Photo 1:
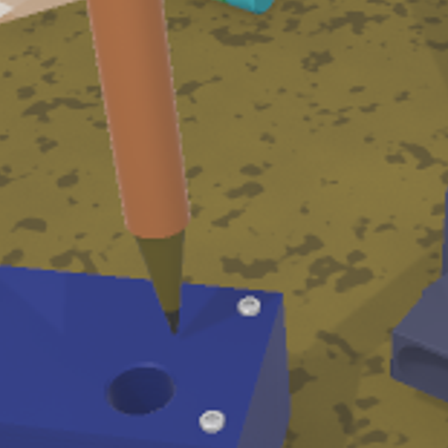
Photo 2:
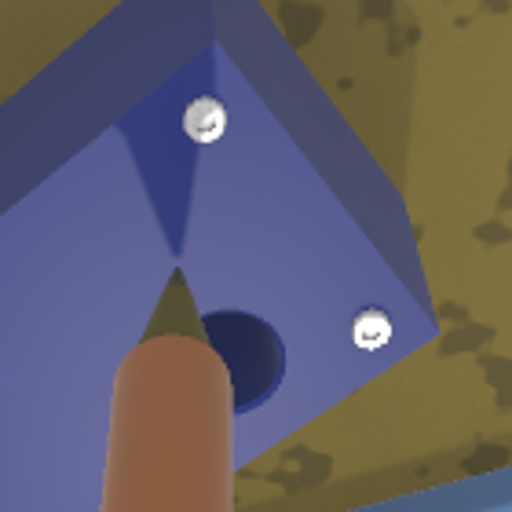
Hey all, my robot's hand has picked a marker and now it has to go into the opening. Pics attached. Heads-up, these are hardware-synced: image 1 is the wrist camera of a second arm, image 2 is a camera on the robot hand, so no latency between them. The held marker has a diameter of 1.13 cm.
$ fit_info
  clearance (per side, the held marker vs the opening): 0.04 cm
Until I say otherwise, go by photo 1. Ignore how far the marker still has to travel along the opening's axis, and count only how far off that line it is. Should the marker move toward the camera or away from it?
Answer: toward

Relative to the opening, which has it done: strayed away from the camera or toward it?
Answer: away

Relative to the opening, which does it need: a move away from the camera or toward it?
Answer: toward

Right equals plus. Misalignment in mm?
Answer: 7.9 mm

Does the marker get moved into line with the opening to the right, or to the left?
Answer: left

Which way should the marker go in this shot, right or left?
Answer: It should go left.

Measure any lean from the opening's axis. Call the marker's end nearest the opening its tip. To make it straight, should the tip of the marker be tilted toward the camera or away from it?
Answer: The tip should be tilted 3° away from the camera.
